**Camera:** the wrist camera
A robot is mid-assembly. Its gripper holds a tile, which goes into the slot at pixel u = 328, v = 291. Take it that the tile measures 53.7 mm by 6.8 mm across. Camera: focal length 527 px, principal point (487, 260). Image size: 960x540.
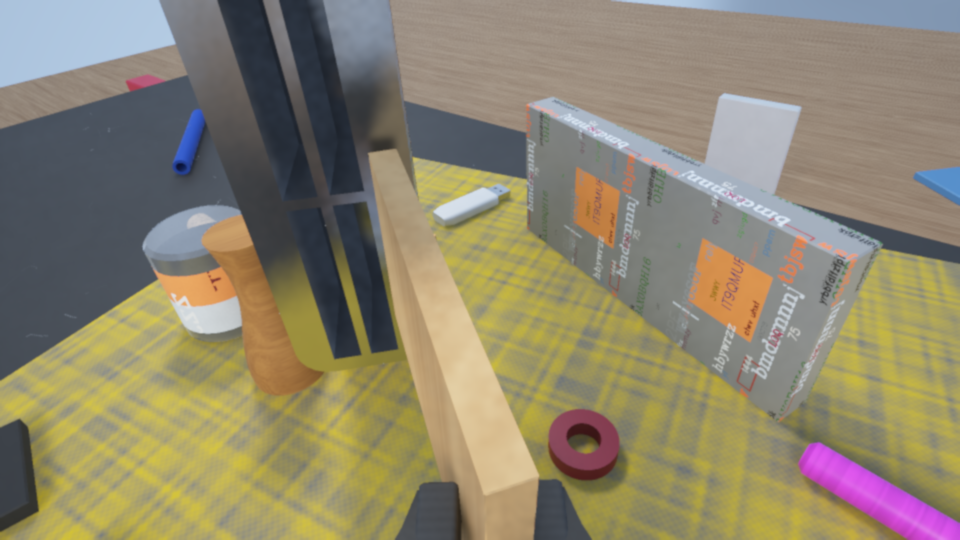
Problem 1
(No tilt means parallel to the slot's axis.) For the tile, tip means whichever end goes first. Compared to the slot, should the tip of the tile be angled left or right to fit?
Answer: Right.
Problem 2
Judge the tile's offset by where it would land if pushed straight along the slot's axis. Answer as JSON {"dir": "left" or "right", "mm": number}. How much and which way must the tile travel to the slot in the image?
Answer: {"dir": "left", "mm": 17.9}
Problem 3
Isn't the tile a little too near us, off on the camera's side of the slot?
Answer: Yes
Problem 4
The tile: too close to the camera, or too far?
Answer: Too close
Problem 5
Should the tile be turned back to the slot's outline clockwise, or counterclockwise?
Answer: counterclockwise
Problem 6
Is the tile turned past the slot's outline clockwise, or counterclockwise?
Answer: clockwise
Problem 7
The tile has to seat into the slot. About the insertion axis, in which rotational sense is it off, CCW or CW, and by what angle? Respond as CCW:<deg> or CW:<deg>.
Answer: CW:2
